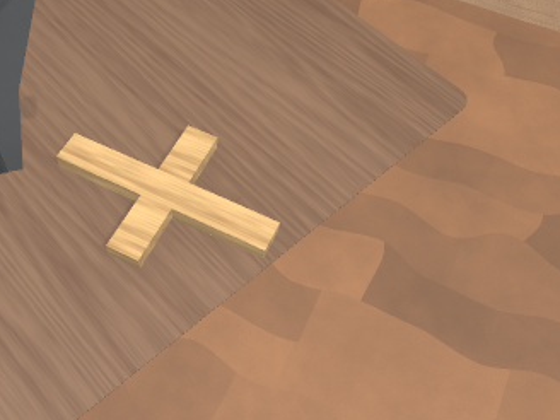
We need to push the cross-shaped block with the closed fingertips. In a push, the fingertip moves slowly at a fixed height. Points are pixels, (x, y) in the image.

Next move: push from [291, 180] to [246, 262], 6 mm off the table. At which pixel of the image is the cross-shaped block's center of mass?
[165, 193]

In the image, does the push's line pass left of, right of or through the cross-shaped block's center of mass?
Right of it

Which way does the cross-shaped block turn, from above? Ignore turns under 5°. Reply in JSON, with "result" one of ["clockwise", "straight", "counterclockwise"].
{"result": "clockwise"}
